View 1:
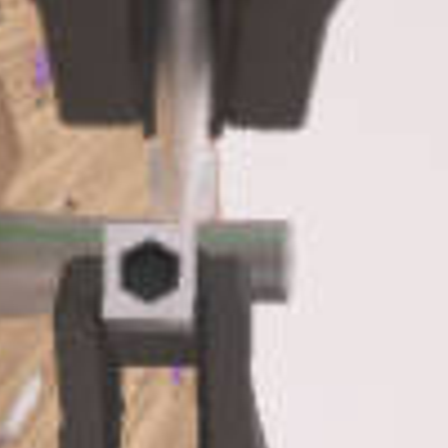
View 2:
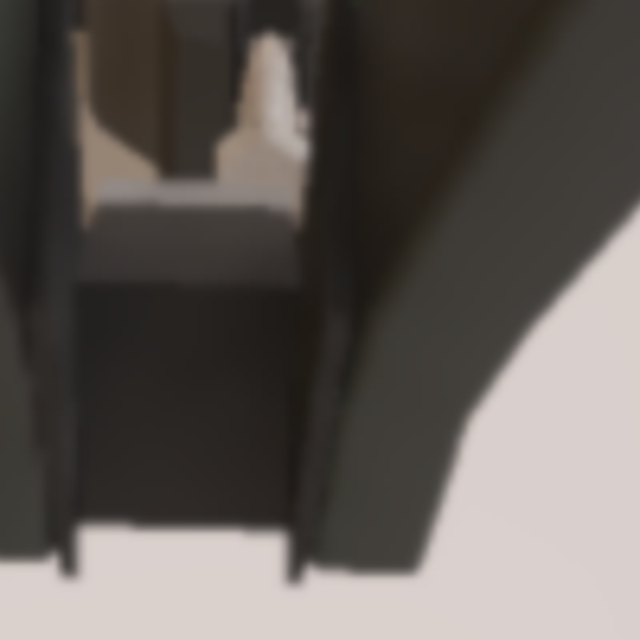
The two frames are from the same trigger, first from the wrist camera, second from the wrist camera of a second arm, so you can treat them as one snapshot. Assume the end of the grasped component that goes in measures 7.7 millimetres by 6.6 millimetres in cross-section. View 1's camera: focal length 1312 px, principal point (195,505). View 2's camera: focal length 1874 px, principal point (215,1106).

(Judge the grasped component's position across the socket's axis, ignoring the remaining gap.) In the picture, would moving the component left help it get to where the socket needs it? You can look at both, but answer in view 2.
Yes

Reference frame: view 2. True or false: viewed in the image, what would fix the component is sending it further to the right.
False

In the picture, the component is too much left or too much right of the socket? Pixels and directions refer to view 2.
Too much right
